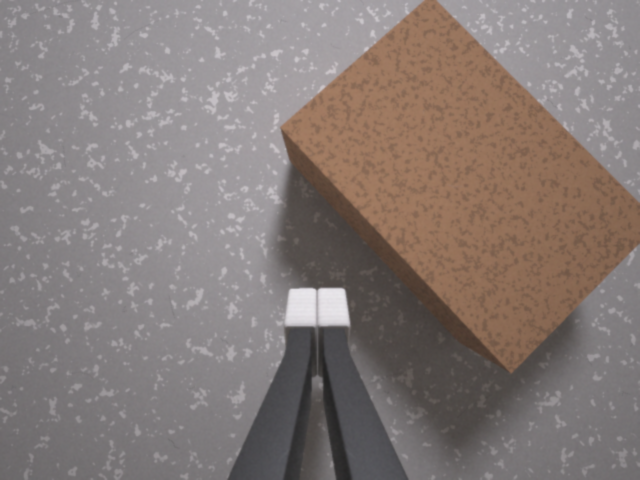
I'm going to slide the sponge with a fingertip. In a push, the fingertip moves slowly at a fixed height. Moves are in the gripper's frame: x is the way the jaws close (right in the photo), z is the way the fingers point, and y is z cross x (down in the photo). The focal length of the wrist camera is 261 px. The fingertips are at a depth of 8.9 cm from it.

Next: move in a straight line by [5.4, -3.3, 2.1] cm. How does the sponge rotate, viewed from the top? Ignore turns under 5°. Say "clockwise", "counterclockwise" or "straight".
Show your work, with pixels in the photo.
The push goes from [317, 314] to [470, 201].
In the photo, it goes mostly right.
The center of mass is at [446, 187]. Projected to the push's height, it's at [453, 183].
The push's line passes below the center of mass.
Pushing right, below the center of mass, turns it counterclockwise.
Answer: counterclockwise

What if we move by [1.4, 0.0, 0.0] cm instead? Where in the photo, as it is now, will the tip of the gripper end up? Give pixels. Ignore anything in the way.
[358, 314]
